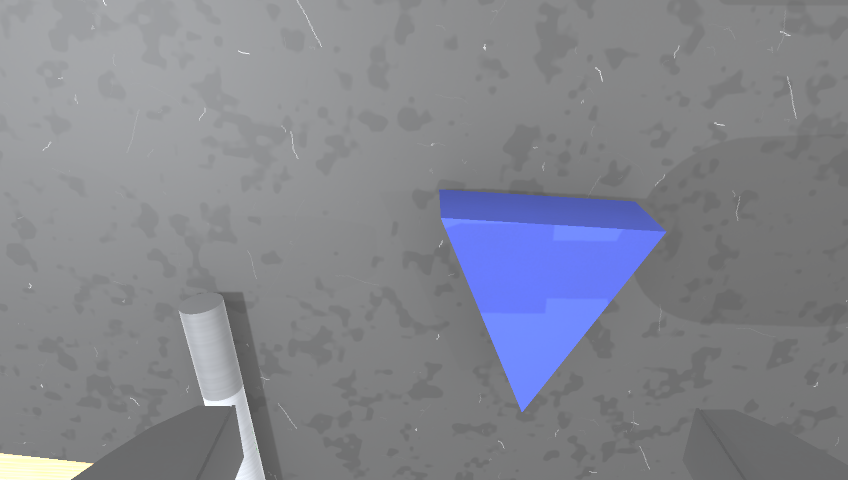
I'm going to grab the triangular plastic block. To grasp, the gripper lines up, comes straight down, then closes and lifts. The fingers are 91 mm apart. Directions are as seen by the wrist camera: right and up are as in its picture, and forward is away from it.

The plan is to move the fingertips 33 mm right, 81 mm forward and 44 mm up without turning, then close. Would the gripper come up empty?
No.

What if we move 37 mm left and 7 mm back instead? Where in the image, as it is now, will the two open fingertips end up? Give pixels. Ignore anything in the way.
(33, 444) and (510, 447)
